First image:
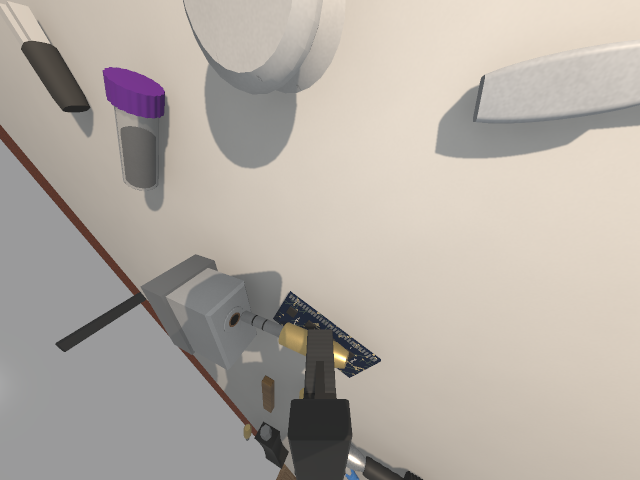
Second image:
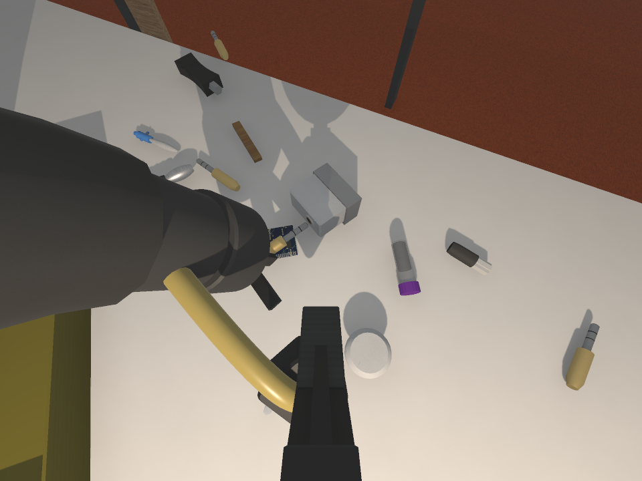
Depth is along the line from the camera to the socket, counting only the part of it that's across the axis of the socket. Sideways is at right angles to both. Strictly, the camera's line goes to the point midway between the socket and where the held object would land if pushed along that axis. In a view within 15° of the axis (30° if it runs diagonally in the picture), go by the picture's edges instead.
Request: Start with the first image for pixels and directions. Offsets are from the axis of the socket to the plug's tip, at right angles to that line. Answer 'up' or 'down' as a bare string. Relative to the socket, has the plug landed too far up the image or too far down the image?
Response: up
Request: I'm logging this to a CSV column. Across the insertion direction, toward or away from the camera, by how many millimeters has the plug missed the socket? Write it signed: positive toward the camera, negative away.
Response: -1.9
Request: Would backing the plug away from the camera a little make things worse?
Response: Yes
